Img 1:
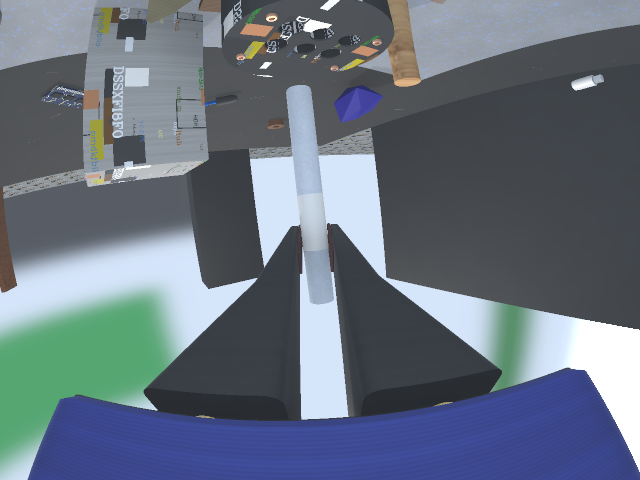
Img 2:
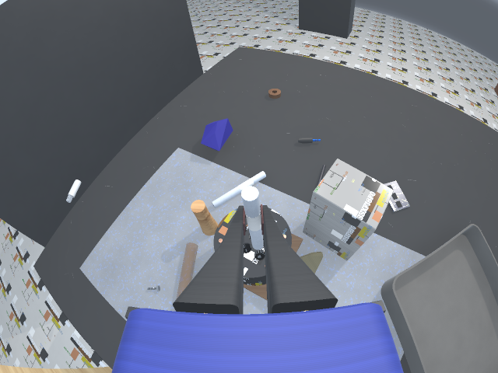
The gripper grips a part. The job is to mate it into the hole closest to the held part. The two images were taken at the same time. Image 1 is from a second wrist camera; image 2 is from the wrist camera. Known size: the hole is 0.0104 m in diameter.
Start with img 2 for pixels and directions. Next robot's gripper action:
It's lined up and straight, so guide it straight in.
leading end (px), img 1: (298, 89)
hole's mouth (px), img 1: (292, 28)
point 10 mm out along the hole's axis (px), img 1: (294, 48)
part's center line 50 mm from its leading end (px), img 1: (312, 215)
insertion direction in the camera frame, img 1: [-0.12, -0.98, -0.14]
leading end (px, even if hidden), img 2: (258, 245)
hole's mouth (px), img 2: (259, 255)
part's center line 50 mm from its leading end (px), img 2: (254, 219)
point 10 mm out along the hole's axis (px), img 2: (258, 251)
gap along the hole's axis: 2.85 cm
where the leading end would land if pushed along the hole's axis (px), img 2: (259, 254)
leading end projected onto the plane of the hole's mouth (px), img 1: (291, 29)
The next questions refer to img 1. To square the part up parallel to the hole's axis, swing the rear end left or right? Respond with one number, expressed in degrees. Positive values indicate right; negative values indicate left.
0
